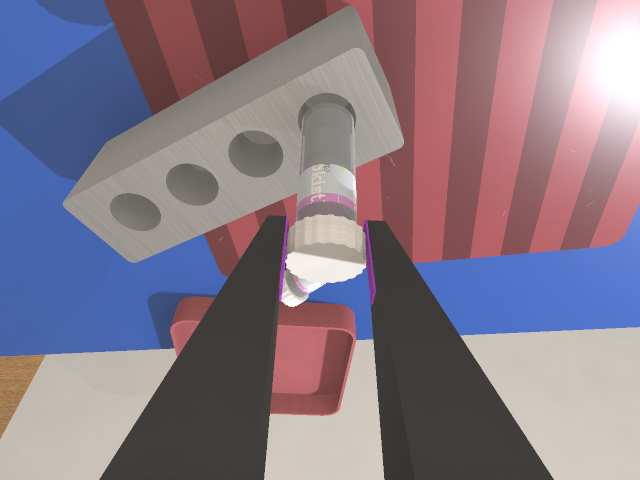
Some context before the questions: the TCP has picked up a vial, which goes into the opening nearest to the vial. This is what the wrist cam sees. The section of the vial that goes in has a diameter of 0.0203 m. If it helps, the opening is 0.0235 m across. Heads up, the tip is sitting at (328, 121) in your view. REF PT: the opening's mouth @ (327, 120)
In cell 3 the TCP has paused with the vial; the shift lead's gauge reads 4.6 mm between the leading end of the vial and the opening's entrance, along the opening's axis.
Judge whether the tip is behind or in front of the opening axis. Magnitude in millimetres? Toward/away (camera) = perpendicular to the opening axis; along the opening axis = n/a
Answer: In front, 1.9 mm
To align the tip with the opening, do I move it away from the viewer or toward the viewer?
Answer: Away
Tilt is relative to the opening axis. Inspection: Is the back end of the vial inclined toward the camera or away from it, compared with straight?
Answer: The back end is inclined 14° away from the camera.
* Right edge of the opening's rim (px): (356, 120)
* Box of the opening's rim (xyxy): [298, 92, 356, 146]
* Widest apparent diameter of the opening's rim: 58 px
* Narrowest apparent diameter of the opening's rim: 53 px
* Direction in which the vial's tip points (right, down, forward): [0.01, -0.83, 0.55]
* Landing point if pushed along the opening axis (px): (327, 116)
